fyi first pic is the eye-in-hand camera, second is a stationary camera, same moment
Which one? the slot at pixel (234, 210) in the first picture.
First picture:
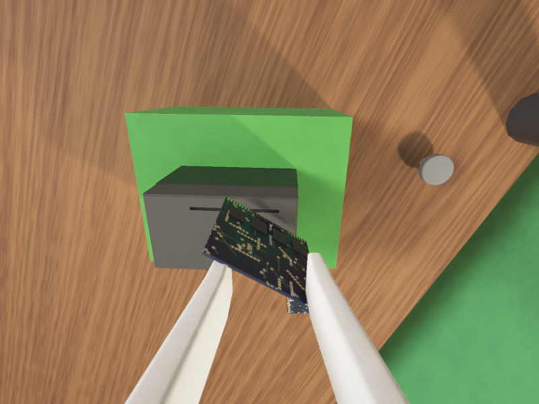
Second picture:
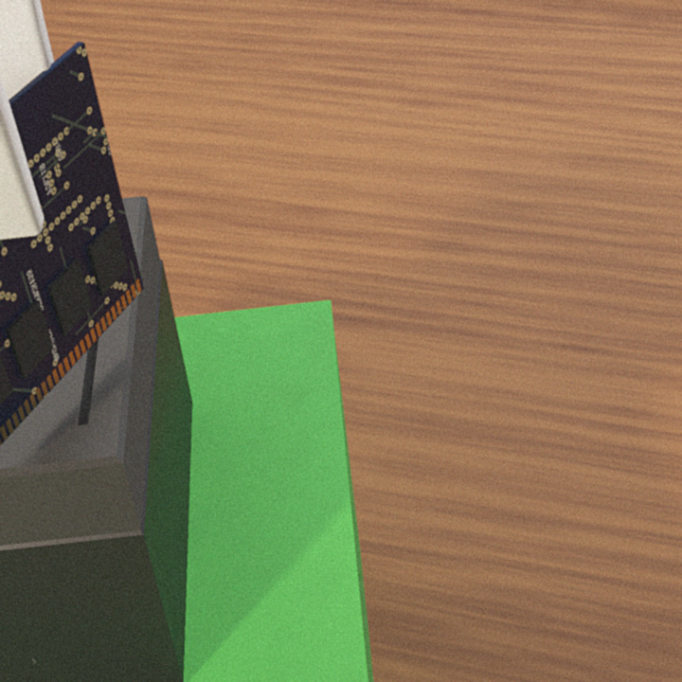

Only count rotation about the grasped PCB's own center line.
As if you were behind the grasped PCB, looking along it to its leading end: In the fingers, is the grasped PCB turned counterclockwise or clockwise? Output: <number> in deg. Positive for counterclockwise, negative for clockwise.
-31

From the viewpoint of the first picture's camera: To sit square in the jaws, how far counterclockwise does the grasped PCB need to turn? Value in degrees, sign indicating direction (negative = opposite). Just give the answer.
31

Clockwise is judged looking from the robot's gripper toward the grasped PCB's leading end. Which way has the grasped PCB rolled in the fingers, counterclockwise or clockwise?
Clockwise

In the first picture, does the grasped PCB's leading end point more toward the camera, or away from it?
Away

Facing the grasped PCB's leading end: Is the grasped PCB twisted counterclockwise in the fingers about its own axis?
Yes
